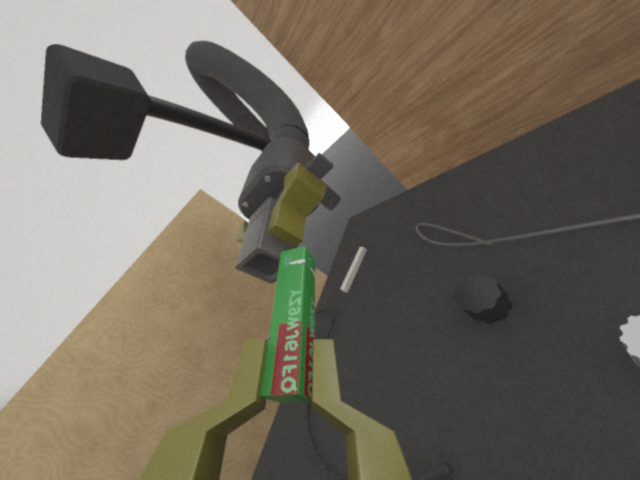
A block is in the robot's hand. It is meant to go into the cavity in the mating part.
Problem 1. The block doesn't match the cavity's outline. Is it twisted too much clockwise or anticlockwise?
clockwise
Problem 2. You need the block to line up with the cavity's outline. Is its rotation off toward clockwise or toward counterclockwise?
It's off toward clockwise.
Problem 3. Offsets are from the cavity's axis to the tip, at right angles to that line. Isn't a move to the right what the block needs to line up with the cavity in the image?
No
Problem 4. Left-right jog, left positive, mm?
19.9 mm
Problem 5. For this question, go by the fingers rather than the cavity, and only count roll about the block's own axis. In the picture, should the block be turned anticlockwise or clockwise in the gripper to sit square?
clockwise
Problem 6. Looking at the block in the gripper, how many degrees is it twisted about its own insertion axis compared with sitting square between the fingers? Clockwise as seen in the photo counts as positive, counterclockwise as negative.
-22°
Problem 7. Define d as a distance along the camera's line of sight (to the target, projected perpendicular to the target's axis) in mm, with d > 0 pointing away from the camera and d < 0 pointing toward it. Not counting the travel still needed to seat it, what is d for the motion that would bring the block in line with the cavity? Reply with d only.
17.8
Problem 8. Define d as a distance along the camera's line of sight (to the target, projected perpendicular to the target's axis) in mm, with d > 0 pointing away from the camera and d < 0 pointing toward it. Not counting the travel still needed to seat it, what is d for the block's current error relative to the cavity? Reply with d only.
-17.8
